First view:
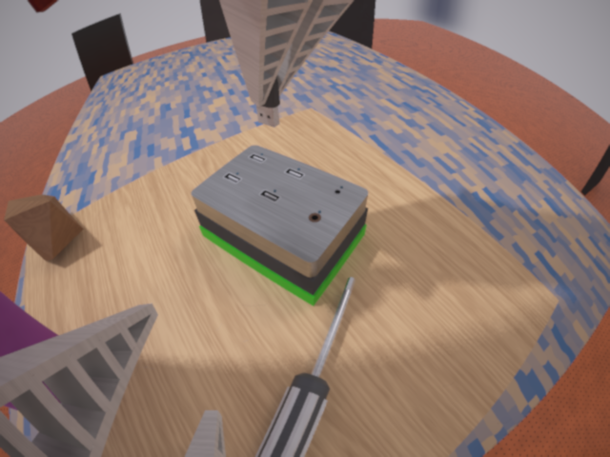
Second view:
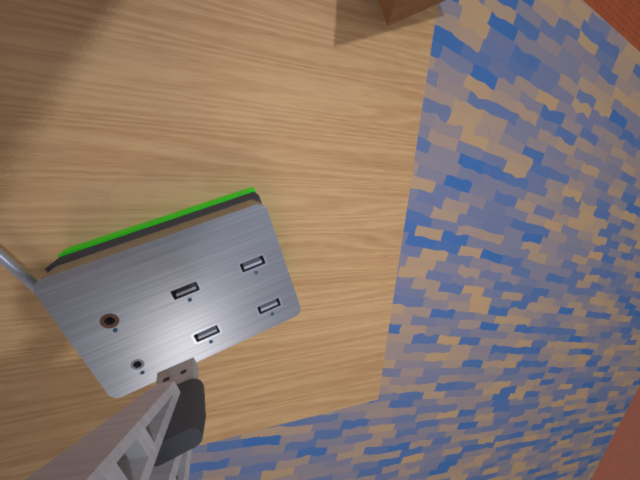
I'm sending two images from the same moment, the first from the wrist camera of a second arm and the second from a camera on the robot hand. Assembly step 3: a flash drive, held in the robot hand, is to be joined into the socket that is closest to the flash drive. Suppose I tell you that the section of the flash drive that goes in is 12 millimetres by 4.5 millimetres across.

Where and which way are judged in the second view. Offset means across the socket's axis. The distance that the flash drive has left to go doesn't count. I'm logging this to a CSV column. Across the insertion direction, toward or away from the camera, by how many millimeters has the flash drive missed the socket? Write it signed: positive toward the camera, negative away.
-5.0
